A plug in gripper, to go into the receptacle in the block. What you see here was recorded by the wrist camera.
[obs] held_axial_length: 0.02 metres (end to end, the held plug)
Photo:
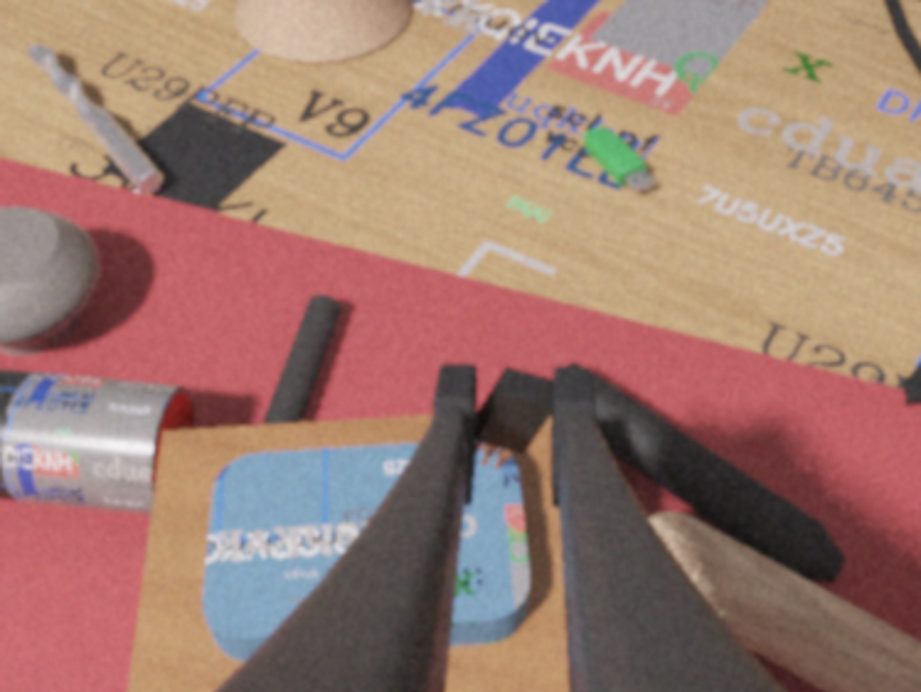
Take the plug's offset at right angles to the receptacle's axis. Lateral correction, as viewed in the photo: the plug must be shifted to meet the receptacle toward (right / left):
Left

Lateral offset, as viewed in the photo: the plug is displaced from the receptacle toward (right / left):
Right

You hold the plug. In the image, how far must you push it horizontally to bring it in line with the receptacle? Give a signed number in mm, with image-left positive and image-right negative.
+3.5 mm

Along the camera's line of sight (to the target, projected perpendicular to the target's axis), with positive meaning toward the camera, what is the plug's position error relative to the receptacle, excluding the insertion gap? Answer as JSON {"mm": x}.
{"mm": 1.1}

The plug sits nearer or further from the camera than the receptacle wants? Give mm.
Nearer, 1.1 mm.

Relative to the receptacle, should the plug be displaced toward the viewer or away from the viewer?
Away from the viewer

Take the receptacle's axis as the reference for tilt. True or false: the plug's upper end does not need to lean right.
true

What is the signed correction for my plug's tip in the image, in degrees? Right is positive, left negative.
22°
